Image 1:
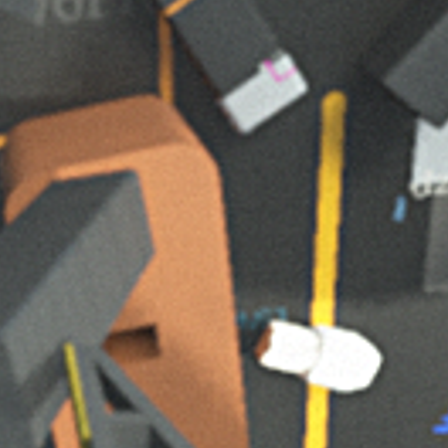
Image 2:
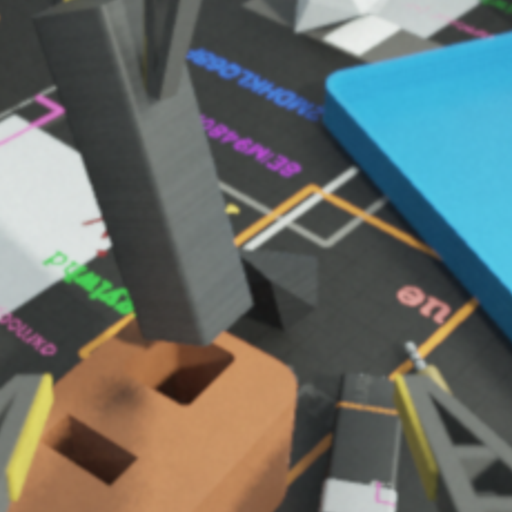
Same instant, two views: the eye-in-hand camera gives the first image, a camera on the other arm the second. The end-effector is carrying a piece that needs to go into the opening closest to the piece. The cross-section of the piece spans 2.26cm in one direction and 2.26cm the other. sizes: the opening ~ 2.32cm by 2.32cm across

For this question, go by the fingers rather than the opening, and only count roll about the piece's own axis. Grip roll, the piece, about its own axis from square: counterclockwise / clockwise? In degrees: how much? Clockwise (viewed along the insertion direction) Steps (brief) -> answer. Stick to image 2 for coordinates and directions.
Across its tip, its midline runs from (164, 317) to (232, 323)
Square in the fingers, that would run from (173, 311) to (223, 330)
So it's rolled about 17° counterclockwise
=> Counterclockwise, 17°

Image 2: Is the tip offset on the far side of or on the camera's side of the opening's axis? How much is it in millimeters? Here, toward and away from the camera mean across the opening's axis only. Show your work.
Image 2: tip at (197, 320), opening at (178, 362)
Image 1: tip at (101, 219), opening at (93, 226)
Let g be the gap along the axis, d the offset away from image 2's camera, and s the offset to the right in image 2
s ≈ 5.1 mm
In image 2 it looks 11.0 mm out along the axis: 0.68 g + 0.74 d - 0.01 s = 11.0
In image 1 it looks -0.9 mm out along the axis: 0.4 g - 0.78 d - 0.48 s = -0.9
Solving: g = 11.8 mm, d = 4.1 mm
=> Far side, 4.1 mm

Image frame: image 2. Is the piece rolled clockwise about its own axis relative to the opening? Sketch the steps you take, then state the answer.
Across its tip, its midline runs from (164, 317) to (232, 323)
Matched to the opening, that would run from (166, 315) to (230, 325)
So it's rolled about 4° counterclockwise
=> No

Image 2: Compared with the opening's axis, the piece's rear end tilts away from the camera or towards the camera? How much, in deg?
Away, 18°
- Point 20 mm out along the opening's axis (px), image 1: (103, 259)
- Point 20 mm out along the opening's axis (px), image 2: (177, 309)
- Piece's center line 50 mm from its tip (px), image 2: (141, 139)
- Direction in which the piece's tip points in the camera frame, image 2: [0.26, 0.84, 0.48]
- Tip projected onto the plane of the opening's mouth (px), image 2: (197, 351)
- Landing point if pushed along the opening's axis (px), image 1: (95, 201)
